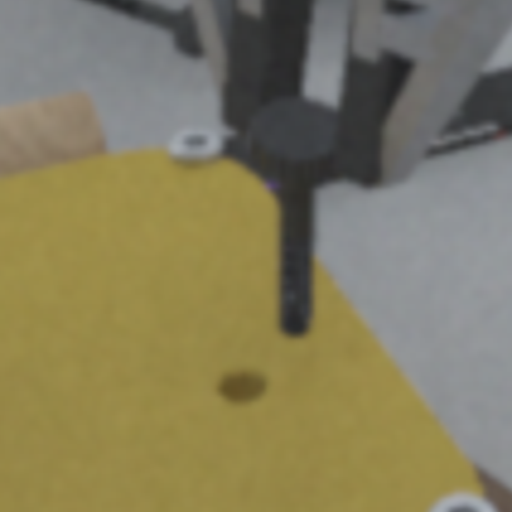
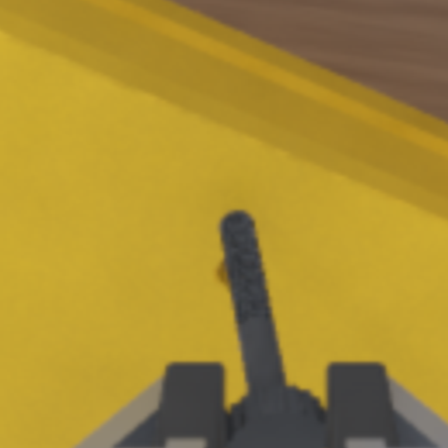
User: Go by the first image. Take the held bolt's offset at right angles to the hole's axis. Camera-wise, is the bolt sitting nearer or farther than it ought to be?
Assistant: farther
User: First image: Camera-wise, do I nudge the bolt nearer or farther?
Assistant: nearer
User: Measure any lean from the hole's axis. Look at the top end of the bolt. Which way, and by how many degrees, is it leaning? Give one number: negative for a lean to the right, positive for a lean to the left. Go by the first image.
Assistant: -2°
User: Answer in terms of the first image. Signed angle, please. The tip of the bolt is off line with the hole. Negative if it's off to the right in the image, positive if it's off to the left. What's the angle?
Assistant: 2°
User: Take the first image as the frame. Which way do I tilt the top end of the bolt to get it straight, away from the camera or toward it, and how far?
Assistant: Away from the camera, 11 degrees
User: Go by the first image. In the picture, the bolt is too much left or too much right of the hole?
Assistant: Too much right
